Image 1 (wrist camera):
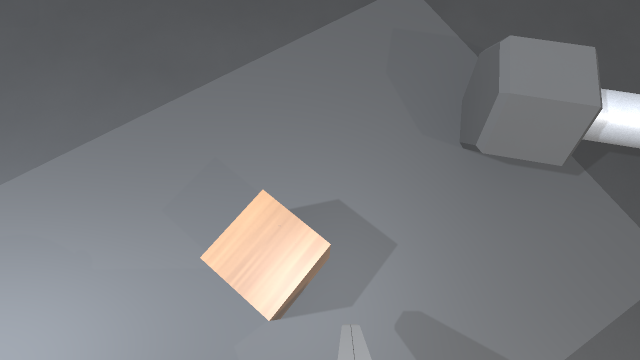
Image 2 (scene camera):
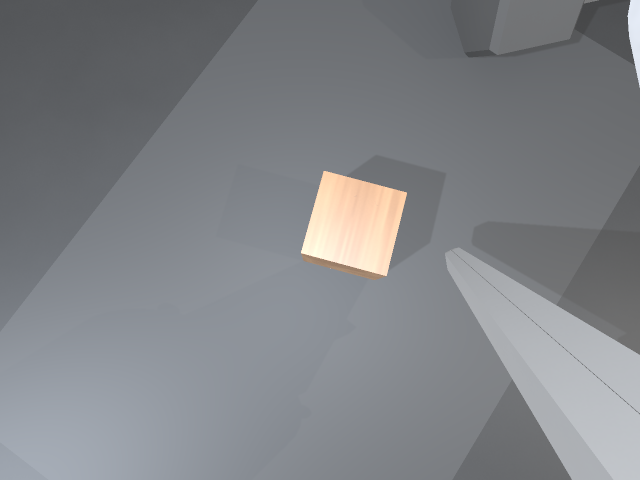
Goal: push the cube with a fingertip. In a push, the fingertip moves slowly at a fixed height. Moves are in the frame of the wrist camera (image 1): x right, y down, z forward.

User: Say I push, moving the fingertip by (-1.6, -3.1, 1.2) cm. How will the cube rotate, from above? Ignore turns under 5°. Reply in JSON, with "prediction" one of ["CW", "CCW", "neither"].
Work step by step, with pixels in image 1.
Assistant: The push goes from (350, 331) to (307, 243).
In image 1, it goes mostly up.
The center of mass is at (272, 257). Projected to the push's height, it's at (268, 253).
The push's line passes right of the center of mass.
Pushing up, right of the center of mass, turns it counterclockwise.
Answer: {"prediction": "CCW"}

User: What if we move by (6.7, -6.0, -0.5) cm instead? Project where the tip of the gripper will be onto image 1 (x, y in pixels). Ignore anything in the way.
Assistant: (534, 170)
